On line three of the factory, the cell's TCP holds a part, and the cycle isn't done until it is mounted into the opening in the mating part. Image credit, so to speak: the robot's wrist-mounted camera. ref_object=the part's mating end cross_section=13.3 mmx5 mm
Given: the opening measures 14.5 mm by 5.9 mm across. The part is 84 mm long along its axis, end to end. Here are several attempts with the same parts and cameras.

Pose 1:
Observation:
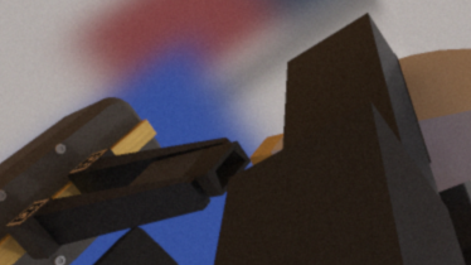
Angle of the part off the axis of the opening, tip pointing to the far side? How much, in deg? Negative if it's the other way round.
3.8

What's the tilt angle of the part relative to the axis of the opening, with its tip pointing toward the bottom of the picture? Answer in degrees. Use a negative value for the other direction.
-0.7

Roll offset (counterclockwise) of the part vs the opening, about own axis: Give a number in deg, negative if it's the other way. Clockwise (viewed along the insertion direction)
1.8
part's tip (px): (262, 153)

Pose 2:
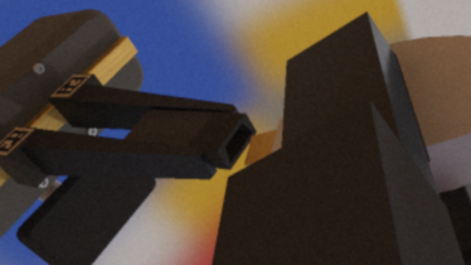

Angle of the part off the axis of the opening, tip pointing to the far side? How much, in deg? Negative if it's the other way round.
6.0

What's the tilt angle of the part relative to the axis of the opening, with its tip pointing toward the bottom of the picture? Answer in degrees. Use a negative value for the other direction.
13.1

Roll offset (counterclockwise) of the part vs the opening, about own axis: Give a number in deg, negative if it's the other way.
15.5
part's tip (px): (253, 154)

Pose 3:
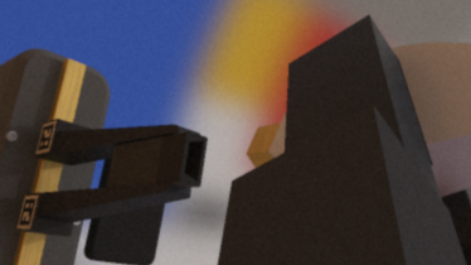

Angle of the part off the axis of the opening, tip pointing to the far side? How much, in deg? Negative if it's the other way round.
2.0

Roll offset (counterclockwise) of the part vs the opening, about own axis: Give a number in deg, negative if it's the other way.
-19.9
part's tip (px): (256, 145)
